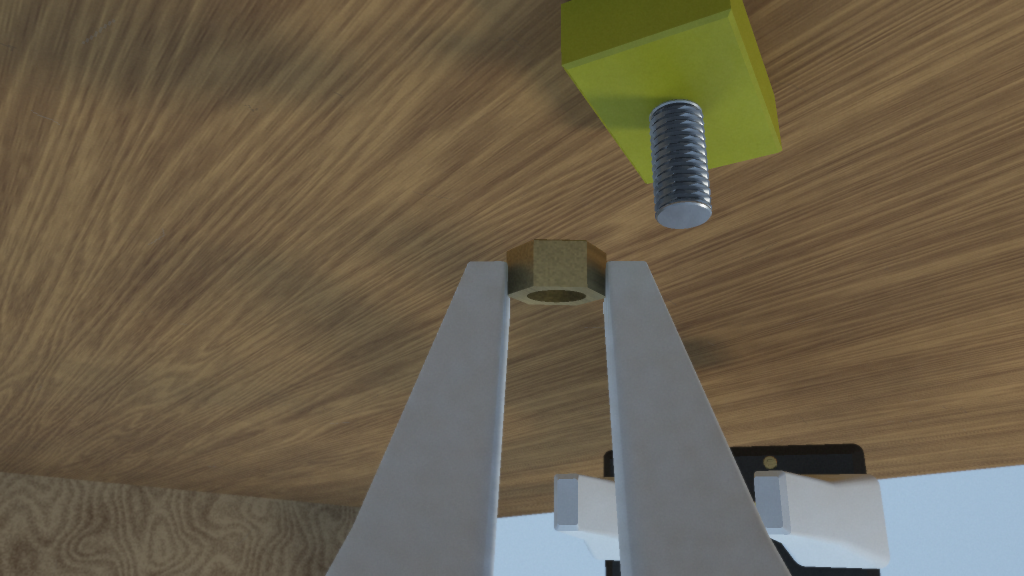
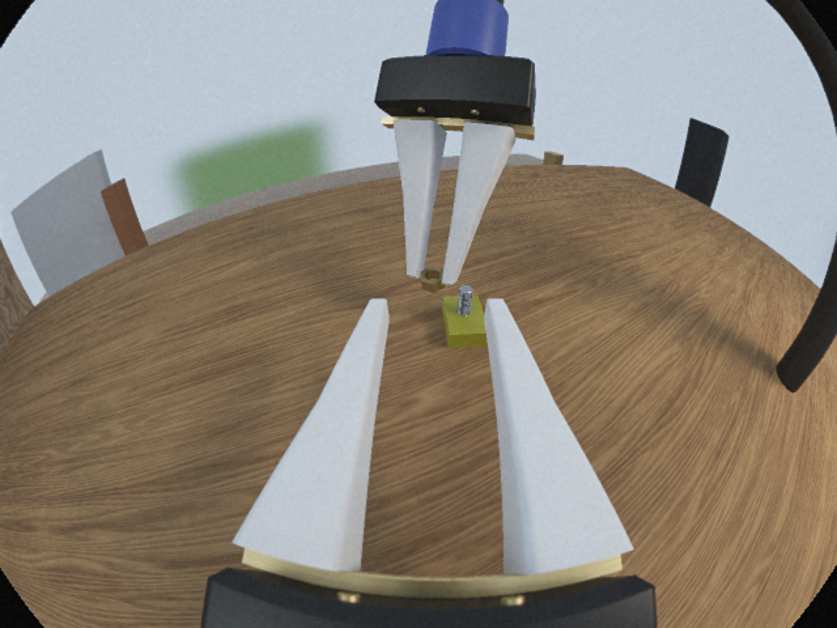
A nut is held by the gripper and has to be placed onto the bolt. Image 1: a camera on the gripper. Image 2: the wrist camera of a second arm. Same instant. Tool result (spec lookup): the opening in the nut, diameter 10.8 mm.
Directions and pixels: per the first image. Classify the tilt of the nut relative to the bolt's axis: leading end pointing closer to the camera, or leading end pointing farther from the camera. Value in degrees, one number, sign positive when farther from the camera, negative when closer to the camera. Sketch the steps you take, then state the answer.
Leading end at [556, 251]
10 mm back along its center line: [556, 304]
If it were straight, that would be at [556, 301]
The difference has a component of 3.7 px farther from the camera
At about 2.1 px/mm, that's 3.7 / 2.1 = 1.8 mm
Its back end leans asin(1.8 / 10) = 10° that way, so its leading end points closer to the camera
Final answer: -10
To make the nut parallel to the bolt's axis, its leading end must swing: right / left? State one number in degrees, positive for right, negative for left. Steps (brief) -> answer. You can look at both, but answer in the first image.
Leading end at [556, 251]
10 mm back along its center line: [556, 304]
If it were straight, that would be at [556, 301]
The difference has a component of 1.1 px left
At about 5.54 px/mm, that's 1.1 / 5.54 = 0.2 mm
Its back end leans asin(0.2 / 10) = 1° that way, so its leading end points right
Final answer: -1
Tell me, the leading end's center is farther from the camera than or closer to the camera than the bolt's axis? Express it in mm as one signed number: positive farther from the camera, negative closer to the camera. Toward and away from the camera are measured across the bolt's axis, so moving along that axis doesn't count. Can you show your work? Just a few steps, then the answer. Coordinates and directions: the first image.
The first image: leading end at [556, 251], bolt at [683, 217]
The second image: leading end at [433, 284], bolt at [466, 288]
Let g be the gap along the axis, d the offset away from the first image's camera, and s the offset to the right in the first image
s ≈ -22.8 mm
In the first image it looks 4.1 mm out along the axis: 0.88 g + 0.46 d + 0.05 s = 4.1
In the second image it looks 1.1 mm out along the axis: 0.81 g - 0.58 d - 0.07 s = 1.1
Solving: g = 3.2 mm, d = 5.3 mm
Final answer: 5.3
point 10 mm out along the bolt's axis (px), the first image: [687, 269]
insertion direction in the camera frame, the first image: [0.02, -0.92, 0.39]
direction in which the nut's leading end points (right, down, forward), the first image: [0.02, -0.97, 0.22]
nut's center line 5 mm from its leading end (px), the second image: [432, 278]
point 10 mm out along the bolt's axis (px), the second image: [467, 277]
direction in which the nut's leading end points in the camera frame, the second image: [0.09, 0.65, 0.75]
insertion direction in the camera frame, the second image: [0.02, 0.77, 0.64]
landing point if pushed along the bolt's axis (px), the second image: [433, 287]
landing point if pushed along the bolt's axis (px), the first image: [556, 236]
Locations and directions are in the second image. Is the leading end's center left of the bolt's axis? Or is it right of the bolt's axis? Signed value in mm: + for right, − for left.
-23.4
